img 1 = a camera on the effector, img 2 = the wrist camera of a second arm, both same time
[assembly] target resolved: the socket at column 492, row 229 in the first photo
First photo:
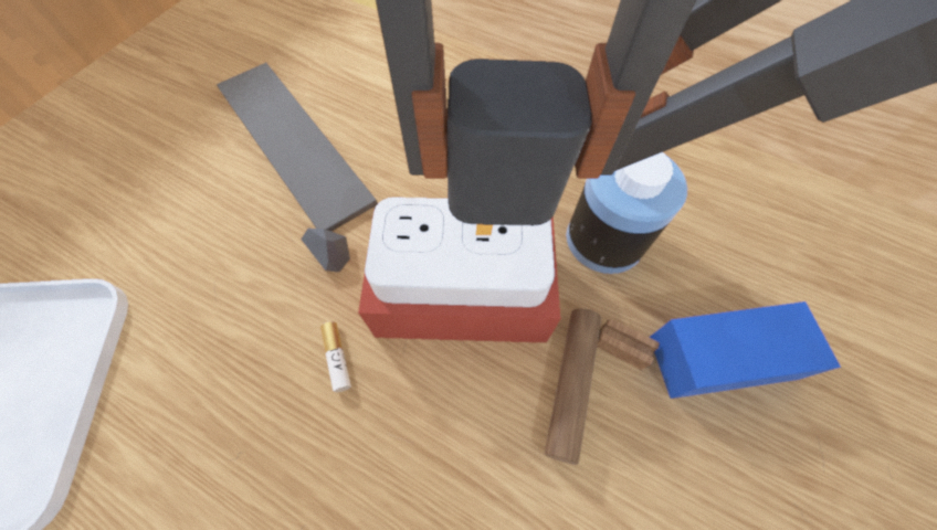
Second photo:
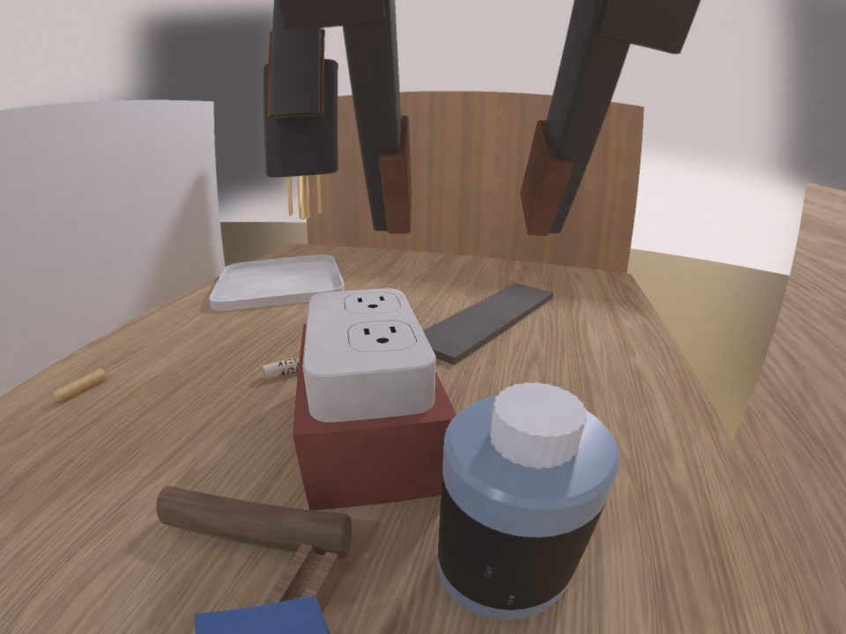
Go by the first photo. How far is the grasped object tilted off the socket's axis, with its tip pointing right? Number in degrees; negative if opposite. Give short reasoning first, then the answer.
Tip at (495, 221)
50 mm back along its center line: (513, 129)
If it were straight, that would be at (505, 128)
The difference has a component of 7.5 px right
At about 3.42 px/mm, that's 7.5 / 3.42 = 2.2 mm
Its back end leans asin(2.2 / 50) = 3° that way, so its tip points left
=> -3

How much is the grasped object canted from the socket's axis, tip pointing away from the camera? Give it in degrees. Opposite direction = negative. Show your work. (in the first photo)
If it were straight, the grasped object would be seen about 33° from end-on
It's seen about 33° from end-on
Its back end leans 33 - 33 = 0°
=> 0

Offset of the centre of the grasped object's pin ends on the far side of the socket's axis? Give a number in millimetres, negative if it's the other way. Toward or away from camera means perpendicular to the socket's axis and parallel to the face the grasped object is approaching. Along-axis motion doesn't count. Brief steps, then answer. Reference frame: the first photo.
The first photo: tip at (495, 221), socket at (492, 229)
The second photo: tip at (305, 215), socket at (381, 335)
Let g be the gap along the axis, d the offset away from the first photo's camera, and s the offset to the right in the first photo
s ≈ 1.3 mm
In the first photo it looks 3.6 mm out along the axis: 0.53 g + 0.85 d = 3.6
In the second photo it looks 51.1 mm out along the axis: 0.9 g + 0.01 d - 0.43 s = 51.1
Solving: g = 57.8 mm, d = -31.8 mm
=> -31.8
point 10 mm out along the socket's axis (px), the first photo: (493, 220)
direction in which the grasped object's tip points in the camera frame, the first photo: [-0.04, 0.45, 0.89]
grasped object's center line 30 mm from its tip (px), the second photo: (302, 144)
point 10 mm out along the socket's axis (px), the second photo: (380, 315)
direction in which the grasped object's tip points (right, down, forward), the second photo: [-0.02, 0.90, 0.43]
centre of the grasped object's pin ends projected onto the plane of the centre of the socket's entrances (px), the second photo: (314, 338)
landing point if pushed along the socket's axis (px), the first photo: (489, 280)
